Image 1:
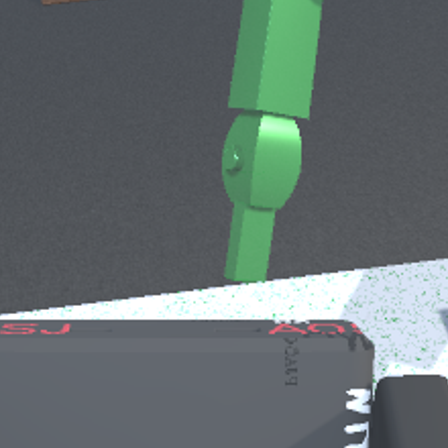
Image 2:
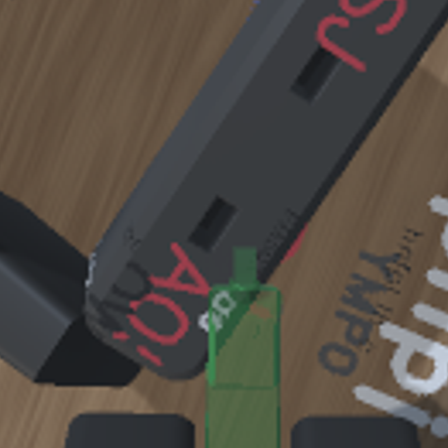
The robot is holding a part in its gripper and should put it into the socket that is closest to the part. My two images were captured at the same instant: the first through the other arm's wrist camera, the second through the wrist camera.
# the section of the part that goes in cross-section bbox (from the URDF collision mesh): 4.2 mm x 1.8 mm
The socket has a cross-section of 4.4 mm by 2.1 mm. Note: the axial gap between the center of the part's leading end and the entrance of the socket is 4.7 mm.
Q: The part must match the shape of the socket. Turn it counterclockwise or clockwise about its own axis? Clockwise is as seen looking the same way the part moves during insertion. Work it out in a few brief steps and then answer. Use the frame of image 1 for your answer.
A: Across its leading end, its midline runs from [228, 279] to [259, 281]
Matched to the socket, that would run from [225, 277] to [263, 283]
So it's rolled about 33° counterclockwise
Answer: clockwise

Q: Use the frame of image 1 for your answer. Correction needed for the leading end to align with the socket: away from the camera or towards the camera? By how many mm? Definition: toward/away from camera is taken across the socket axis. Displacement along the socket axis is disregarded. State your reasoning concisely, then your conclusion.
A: Image 1: leading end at [244, 280], socket at [237, 329]
Image 2: leading end at [245, 270], socket at [214, 225]
Let g be the gap along the axis, d the offset away from image 1's camera, and s the offset to the right in image 1
s ≈ 0.7 mm
In image 1 it looks 5.3 mm out along the axis: 0.98 g + 0.19 d = 5.3
In image 2 it looks 2.0 mm across the axis (right is positive): 0.69 d - 0.72 s = 2.0
Solving: g = 4.7 mm, d = 3.6 mm
Answer: 3.6 mm towards

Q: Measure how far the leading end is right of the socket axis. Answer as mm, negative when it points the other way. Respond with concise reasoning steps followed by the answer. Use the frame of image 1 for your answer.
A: Leading end at [244, 280], socket at [237, 329]
Gap along the axis ≈ 4.7 mm
Pushed straight in, it lands at [243, 323]
Its miss has a component of 6.3 px right
Scale that way ≈ 9.47 px/mm
Offset = 6.3 / 9.47 = 0.7 mm
Answer: +0.7

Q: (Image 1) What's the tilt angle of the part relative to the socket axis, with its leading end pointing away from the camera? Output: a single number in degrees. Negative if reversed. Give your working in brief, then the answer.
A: If it were straight, the part would be seen about 81° from end-on
It's seen about 83° from end-on
Its rear end leans 83 - 81 = 2° away from the camera, so its leading end points towards the camera
Answer: -2
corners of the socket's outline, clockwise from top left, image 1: [215, 327], [258, 327], [259, 331], [216, 331]
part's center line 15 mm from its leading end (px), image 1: [264, 140]
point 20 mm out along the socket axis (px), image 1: [239, 136]
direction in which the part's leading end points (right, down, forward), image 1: [-0.13, 0.98, 0.15]
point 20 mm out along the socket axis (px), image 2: [223, 290]
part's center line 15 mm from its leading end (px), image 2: [244, 347]
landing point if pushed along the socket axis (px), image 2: [242, 255]

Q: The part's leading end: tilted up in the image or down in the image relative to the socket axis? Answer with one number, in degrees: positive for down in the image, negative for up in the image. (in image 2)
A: -7

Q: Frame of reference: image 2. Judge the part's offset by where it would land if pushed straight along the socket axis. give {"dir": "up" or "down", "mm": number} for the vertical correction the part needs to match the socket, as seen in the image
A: {"dir": "up", "mm": 2.7}
